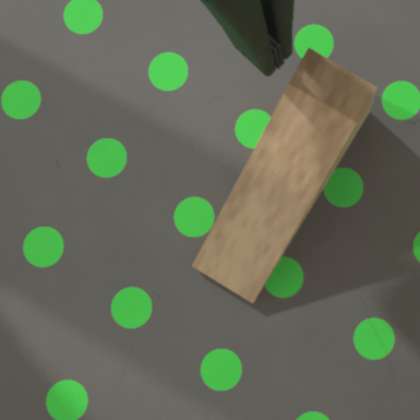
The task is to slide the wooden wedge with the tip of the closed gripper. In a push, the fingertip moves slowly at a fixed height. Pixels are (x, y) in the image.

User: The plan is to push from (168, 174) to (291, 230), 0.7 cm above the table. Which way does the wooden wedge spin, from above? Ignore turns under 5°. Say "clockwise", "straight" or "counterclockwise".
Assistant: counterclockwise
